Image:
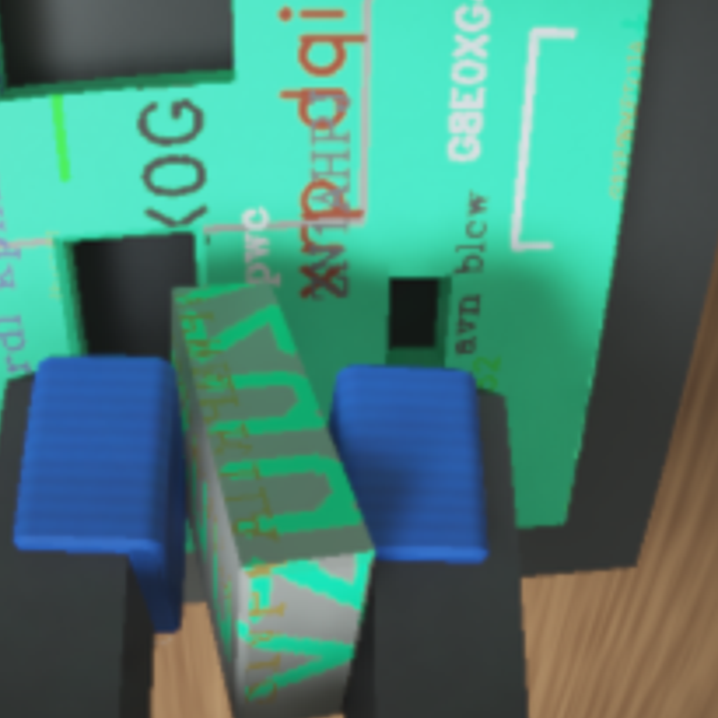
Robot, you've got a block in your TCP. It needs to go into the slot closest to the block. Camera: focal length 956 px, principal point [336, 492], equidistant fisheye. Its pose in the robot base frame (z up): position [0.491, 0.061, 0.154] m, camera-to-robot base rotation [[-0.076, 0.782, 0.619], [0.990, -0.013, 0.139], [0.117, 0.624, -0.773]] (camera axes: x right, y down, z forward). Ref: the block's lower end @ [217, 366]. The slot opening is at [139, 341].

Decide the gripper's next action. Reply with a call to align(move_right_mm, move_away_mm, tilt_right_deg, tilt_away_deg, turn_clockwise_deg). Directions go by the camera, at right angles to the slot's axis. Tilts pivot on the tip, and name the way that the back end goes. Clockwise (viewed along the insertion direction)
align(-7.5, 1.2, -9, -4, -4)
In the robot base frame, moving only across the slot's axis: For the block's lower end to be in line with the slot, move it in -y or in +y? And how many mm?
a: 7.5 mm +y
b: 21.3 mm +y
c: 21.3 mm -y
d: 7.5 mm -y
d
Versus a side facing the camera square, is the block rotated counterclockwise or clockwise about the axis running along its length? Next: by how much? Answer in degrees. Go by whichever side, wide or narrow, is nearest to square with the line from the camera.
Clockwise, 14 degrees
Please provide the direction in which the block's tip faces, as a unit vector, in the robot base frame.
[-0.08, -0.15, -0.99]
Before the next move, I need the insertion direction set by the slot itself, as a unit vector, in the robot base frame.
[0.00, 0.00, -1.00]
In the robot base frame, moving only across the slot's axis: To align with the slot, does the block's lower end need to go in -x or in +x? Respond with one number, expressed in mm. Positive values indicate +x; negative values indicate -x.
0.8
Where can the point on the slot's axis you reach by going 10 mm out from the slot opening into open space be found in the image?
[133, 397]
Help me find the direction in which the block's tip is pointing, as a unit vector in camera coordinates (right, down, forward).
[-0.26, -0.68, 0.69]
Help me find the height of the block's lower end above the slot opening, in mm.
6.1 mm
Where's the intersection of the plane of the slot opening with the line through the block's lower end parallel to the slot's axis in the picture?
[216, 333]
